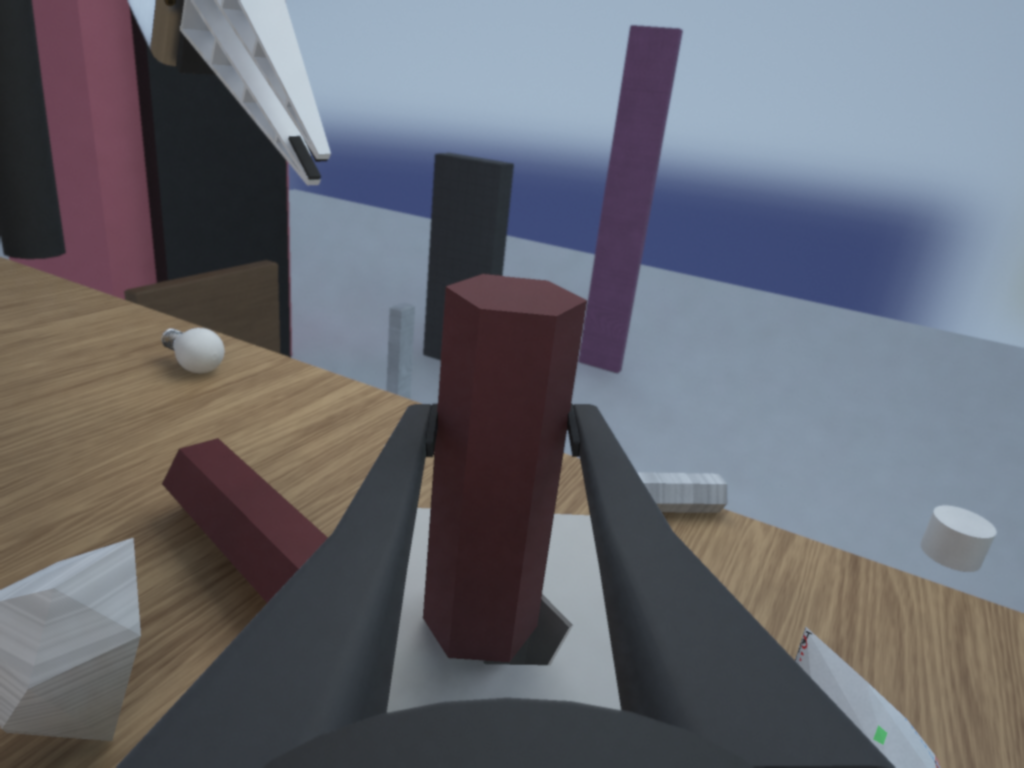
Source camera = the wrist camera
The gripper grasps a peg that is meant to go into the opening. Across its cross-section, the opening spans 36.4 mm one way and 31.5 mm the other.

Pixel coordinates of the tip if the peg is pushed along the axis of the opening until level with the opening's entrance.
[480, 622]
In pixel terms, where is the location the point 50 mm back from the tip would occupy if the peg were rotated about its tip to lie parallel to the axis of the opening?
[495, 485]
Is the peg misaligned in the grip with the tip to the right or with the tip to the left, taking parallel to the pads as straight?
left
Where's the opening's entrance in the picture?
[513, 623]
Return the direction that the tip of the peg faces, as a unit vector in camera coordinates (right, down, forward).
[-0.10, 0.91, 0.39]
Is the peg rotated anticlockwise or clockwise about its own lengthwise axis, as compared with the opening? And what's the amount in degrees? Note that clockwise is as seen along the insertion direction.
clockwise, 4 degrees
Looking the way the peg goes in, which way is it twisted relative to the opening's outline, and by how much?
Clockwise, 4°
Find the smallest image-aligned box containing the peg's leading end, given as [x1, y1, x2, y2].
[425, 587, 533, 661]
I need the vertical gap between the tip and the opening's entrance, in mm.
0.2 mm
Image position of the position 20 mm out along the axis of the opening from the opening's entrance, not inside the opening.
[520, 572]
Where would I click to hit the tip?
[480, 622]
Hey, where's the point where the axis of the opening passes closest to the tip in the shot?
[513, 623]
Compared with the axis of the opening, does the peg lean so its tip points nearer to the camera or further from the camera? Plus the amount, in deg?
0 degrees
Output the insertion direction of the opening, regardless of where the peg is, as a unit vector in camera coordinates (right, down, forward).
[-0.10, 0.91, 0.39]
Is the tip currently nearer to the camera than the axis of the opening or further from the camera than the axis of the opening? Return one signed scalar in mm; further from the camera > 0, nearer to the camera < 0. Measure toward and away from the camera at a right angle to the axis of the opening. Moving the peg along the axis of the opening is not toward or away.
-1.4
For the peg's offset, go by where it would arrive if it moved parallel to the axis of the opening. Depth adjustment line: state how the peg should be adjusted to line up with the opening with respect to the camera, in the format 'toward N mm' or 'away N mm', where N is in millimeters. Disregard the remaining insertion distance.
away 1.4 mm
